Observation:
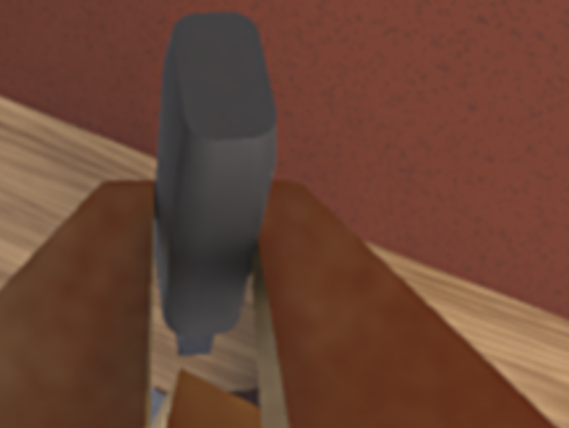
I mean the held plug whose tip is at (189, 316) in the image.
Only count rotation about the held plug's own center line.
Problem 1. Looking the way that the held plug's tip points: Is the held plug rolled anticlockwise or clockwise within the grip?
anticlockwise
